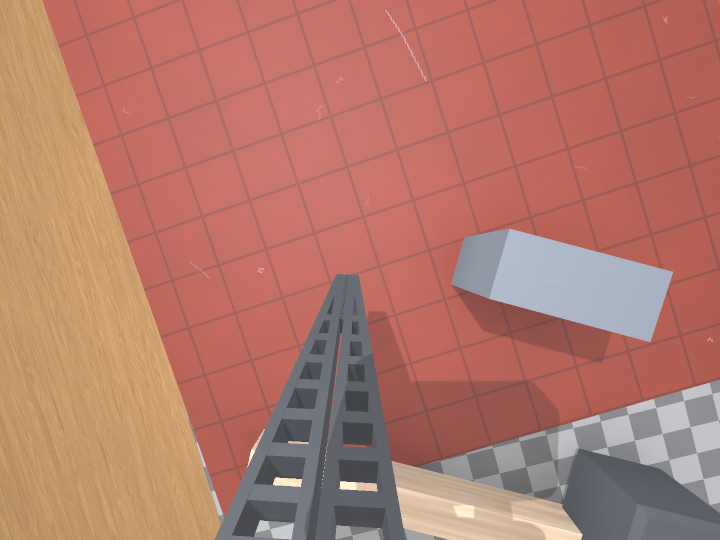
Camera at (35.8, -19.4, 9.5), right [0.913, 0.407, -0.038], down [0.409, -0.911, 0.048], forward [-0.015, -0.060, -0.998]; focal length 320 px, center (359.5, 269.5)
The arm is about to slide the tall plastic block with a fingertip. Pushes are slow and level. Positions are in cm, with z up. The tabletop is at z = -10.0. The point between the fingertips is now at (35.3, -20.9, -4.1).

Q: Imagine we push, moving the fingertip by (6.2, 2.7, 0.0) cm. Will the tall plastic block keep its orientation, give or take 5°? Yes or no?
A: Yes

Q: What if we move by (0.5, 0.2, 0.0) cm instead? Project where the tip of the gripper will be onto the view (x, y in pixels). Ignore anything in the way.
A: (359, 282)

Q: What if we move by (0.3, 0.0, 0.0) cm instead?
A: (354, 285)

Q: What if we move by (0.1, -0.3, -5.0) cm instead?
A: (352, 279)

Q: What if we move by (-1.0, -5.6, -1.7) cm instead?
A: (285, 373)

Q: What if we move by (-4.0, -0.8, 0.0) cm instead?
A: (256, 261)

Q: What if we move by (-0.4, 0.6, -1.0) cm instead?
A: (346, 264)

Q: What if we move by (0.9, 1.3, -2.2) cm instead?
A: (378, 262)

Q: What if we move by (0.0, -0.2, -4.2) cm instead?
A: (352, 279)
